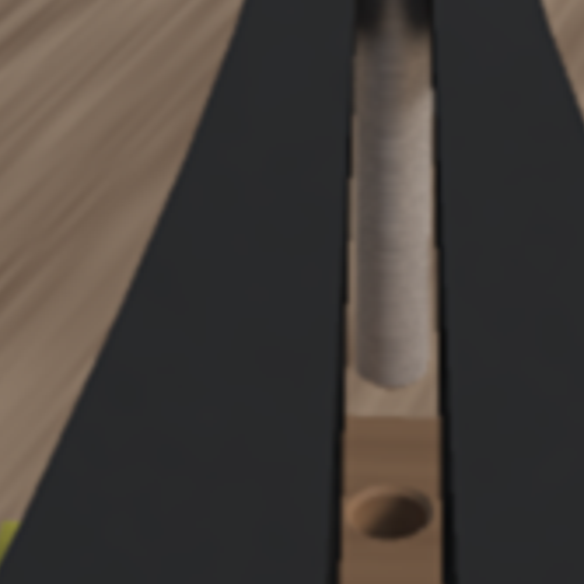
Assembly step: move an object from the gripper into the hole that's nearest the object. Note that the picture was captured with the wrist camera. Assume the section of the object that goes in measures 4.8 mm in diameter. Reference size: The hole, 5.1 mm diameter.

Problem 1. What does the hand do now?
It's lined up and straight, so slide it straight in.
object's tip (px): (390, 375)
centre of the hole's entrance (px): (390, 511)
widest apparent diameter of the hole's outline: 75 px
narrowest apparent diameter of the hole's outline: 47 px
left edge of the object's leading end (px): (366, 375)
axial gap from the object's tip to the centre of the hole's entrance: 11 mm
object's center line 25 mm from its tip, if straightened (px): (392, 39)
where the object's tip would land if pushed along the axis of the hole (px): (390, 511)
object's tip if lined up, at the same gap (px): (390, 375)
